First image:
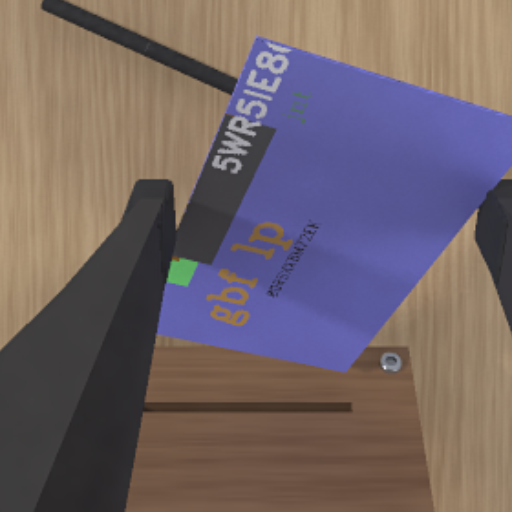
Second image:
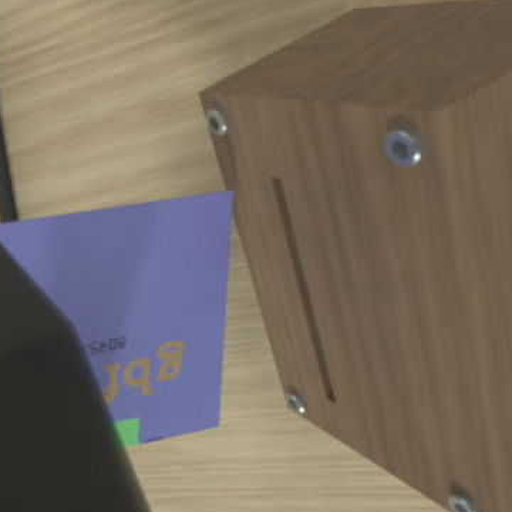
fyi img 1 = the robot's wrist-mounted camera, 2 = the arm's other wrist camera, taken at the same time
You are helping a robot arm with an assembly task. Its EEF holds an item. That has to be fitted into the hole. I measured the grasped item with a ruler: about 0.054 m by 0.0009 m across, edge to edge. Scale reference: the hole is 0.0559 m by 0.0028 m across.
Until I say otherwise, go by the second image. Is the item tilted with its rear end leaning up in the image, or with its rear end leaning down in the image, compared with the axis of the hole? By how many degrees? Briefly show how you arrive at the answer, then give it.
Tip at (225, 315)
30 mm back along its center line: (95, 339)
If it were straight, that would be at (105, 383)
The difference has a component of 42.0 px up in the image
At about 4.91 px/mm, that's 42.0 / 4.91 = 8.6 mm
Its rear end leans asin(8.6 / 30) = 17° that way, so its tip points down in the image
Answer: 17 degrees up
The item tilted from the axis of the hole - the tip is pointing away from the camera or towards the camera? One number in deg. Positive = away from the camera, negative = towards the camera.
12
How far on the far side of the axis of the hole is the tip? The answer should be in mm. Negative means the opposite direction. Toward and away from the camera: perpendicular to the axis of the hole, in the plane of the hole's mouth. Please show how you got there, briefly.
The second image: tip at (225, 315), hole at (305, 297)
The first image: tip at (244, 350), hole at (241, 407)
Let g be the gap along the axis, d the offset away from the second image's camera, and s the offset downward in the second image
s ≈ -5.2 mm
In the second image it looks 14.9 mm out along the axis: 0.88 g + 0.47 d + 0.01 s = 14.9
In the first image it looks 1.7 mm across the axis (right is positive): -0.52 d - 0.85 s = 1.7
Solving: g = 14.2 mm, d = 5.2 mm
Answer: 5.2
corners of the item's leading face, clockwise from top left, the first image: (142, 328), (340, 368), (340, 371), (142, 331)
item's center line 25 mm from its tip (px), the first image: (280, 291)
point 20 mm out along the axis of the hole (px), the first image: (238, 364)
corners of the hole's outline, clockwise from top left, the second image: (270, 176), (280, 178), (336, 404), (326, 398)
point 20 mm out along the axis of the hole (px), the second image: (224, 344)
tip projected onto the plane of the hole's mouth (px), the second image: (280, 283)
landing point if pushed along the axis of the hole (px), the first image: (246, 380)
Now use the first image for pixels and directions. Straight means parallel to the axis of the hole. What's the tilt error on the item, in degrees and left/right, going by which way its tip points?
20° left
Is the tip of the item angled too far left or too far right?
Too far left
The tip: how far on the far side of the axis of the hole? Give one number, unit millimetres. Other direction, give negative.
7.1
